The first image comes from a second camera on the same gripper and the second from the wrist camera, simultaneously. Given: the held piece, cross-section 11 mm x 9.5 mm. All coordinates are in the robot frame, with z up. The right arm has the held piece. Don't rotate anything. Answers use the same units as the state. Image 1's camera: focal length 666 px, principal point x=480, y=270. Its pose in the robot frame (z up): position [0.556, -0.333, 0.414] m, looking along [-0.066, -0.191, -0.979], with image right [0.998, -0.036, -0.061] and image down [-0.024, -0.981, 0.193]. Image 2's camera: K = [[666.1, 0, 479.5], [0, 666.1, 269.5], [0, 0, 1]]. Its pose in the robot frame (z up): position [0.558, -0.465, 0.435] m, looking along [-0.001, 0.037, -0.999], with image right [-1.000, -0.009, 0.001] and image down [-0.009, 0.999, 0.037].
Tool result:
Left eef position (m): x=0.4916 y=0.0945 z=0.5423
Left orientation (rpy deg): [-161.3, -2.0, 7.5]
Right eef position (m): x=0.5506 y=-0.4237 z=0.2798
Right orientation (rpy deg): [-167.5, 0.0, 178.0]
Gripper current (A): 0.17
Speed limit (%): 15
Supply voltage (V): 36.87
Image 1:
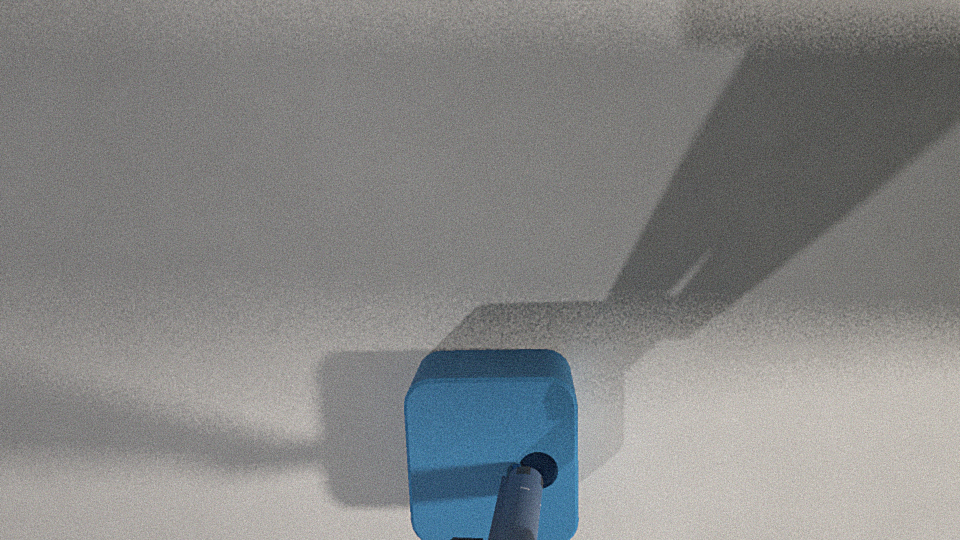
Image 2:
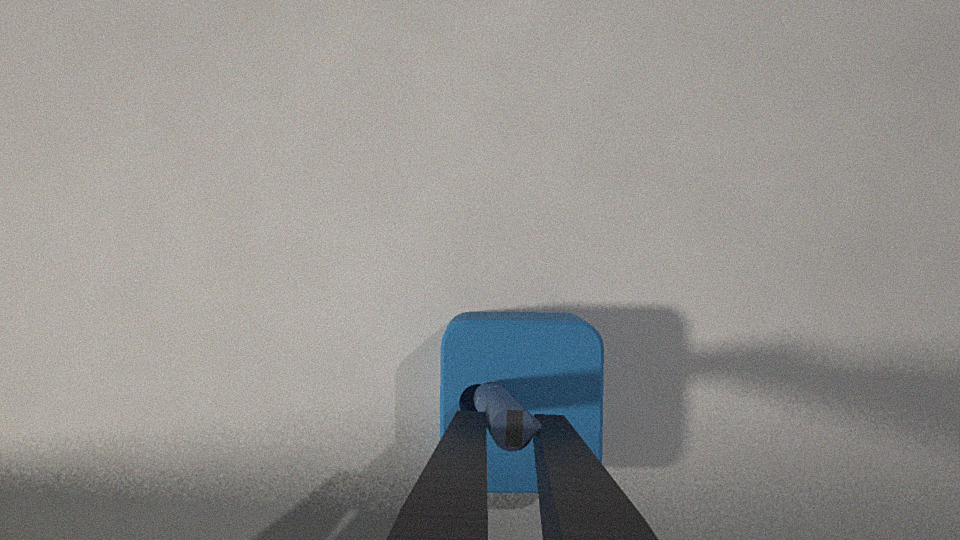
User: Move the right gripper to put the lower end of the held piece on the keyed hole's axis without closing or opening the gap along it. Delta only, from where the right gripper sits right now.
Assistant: x=0.0035 y=0.0019 z=0.0000
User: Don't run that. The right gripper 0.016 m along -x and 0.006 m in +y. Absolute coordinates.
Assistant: x=0.5346 y=-0.4177 z=0.2798
